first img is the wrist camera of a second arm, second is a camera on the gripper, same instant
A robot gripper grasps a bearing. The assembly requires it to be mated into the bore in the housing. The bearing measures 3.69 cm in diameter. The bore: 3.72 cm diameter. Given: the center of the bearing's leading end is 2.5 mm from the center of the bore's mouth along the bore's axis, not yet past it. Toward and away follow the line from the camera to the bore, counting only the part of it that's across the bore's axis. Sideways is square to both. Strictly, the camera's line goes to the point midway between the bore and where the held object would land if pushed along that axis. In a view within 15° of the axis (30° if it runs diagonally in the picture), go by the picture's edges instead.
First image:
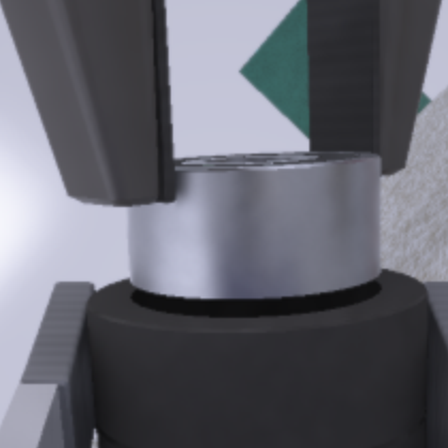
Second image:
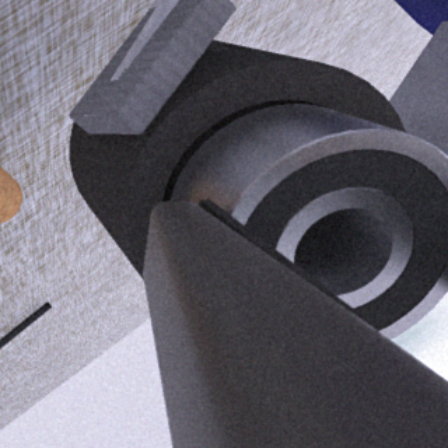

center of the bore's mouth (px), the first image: (255, 289)
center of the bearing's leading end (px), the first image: (254, 272)
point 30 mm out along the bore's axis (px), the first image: (247, 81)
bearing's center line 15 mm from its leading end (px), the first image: (251, 170)
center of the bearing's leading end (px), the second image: (275, 209)
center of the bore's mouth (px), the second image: (267, 203)
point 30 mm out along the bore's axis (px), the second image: (403, 292)
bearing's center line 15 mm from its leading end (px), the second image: (335, 248)
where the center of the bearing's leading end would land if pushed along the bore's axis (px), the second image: (267, 203)
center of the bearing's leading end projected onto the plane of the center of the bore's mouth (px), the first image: (255, 289)
